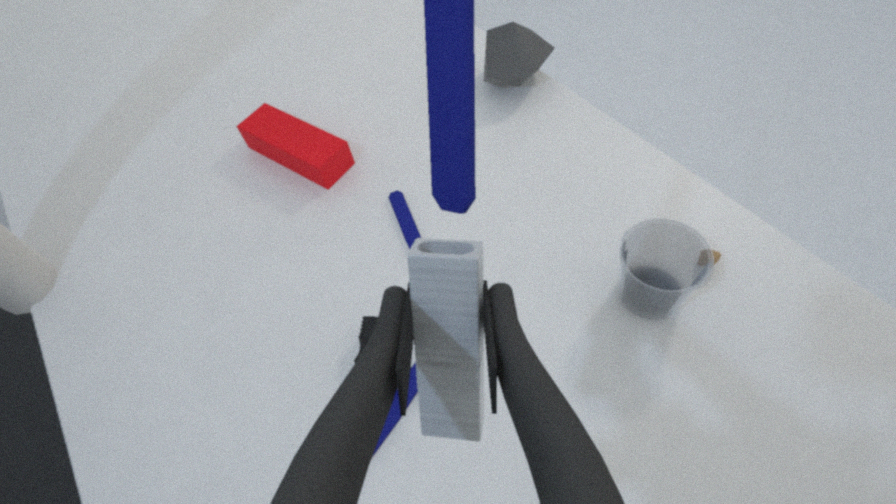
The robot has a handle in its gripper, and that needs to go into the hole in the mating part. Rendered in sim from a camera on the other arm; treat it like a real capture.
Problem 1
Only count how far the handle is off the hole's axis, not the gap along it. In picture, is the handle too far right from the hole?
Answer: Yes
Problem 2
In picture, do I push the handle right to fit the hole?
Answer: No
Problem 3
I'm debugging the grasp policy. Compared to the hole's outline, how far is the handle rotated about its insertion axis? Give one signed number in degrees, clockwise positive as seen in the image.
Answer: 26°
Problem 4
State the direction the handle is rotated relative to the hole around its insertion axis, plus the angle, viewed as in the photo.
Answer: clockwise, 26°
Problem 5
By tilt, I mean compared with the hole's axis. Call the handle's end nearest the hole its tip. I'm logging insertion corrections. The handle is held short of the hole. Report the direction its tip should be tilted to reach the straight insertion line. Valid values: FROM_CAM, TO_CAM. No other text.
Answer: FROM_CAM
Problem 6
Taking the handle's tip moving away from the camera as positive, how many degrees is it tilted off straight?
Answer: -4°
